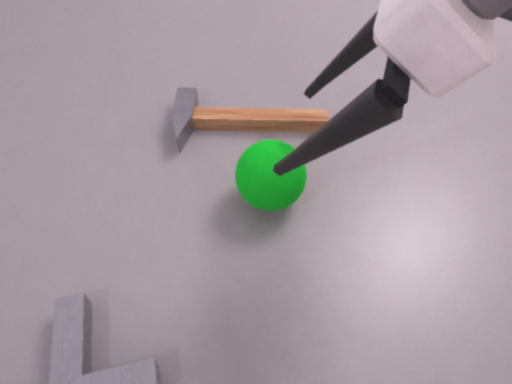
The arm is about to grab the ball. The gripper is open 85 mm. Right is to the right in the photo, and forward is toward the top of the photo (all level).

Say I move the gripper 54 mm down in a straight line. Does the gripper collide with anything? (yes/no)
no
